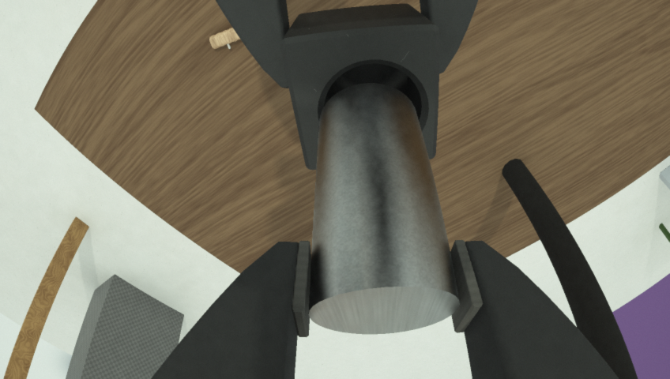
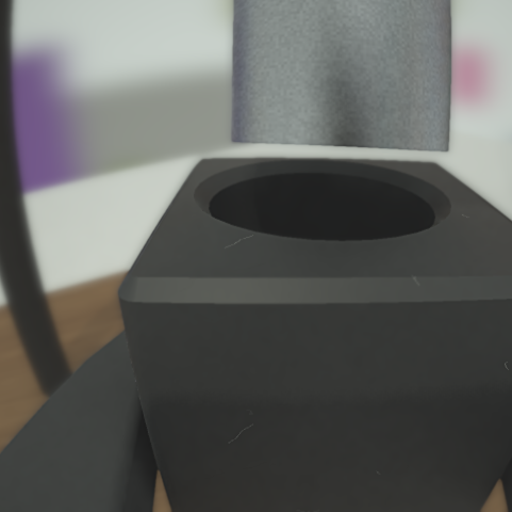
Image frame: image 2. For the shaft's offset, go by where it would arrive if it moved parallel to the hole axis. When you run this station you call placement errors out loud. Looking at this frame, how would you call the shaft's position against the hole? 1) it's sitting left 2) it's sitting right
2
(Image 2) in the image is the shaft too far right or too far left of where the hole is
too far right
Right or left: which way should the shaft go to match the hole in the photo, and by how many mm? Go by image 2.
Left, 2.1 mm
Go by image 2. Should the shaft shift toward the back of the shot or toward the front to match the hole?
Toward the front
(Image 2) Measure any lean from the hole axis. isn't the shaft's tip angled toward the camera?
yes
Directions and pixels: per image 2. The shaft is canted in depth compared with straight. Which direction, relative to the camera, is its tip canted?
Toward the camera
